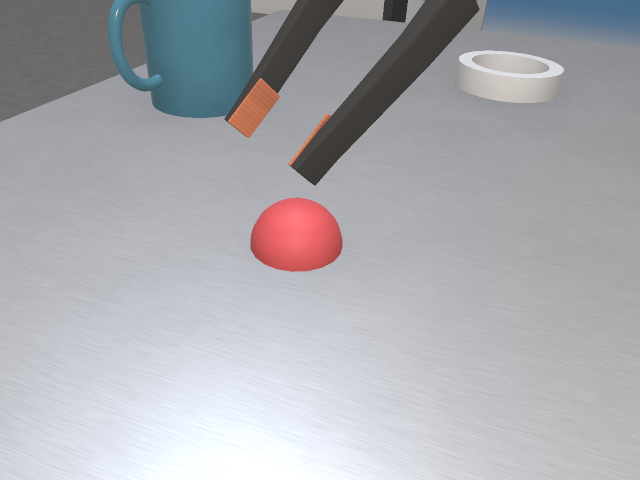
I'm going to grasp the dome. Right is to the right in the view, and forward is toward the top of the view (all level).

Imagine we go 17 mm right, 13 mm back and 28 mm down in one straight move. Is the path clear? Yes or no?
No
